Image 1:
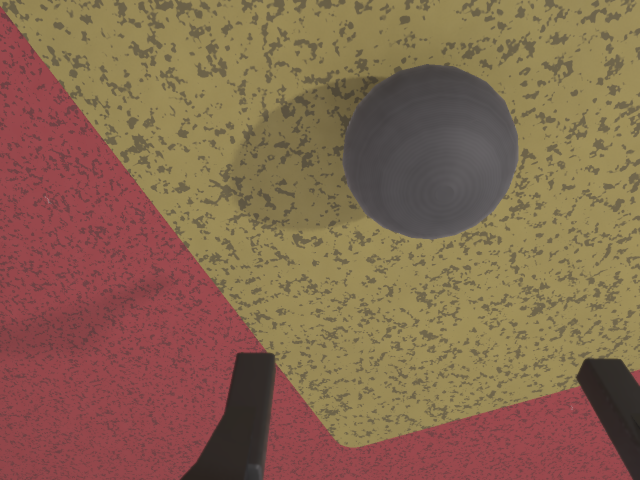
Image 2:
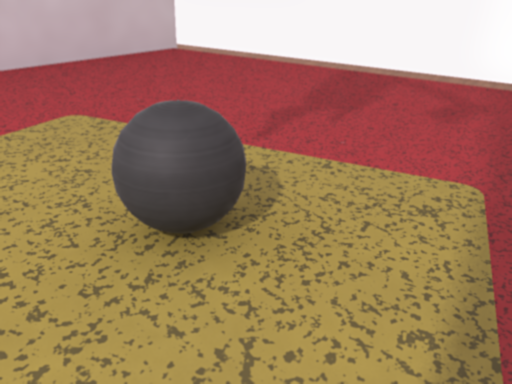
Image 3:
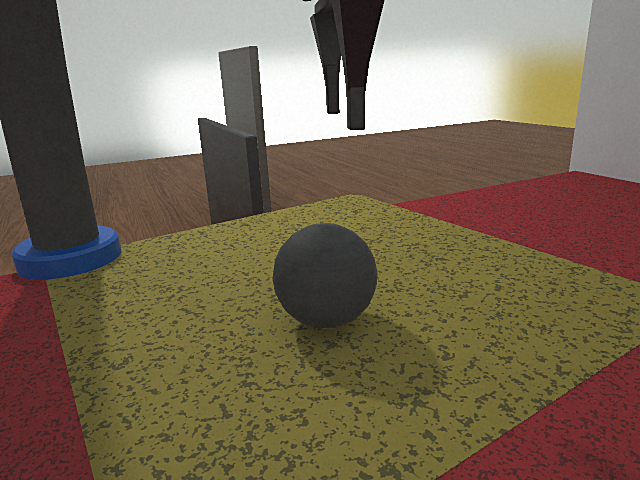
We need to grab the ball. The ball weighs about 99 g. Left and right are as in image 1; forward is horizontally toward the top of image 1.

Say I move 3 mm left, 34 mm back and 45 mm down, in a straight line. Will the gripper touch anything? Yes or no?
No

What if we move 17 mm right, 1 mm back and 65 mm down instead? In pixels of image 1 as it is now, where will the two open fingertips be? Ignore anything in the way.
(339, 225) and (543, 229)

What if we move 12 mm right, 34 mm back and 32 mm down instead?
(323, 361) and (541, 365)
